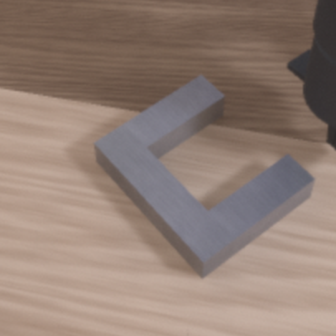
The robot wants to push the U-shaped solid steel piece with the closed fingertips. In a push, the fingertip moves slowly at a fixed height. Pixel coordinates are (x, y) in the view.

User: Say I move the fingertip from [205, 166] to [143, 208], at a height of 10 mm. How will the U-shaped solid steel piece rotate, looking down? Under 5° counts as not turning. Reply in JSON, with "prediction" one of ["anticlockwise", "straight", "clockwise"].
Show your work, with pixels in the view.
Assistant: In the view, it goes mostly left.
The center of mass is at [191, 176].
The push's line passes through the center of mass.
Pushing left, through the center of mass, slides it with almost no turn.
Answer: {"prediction": "straight"}
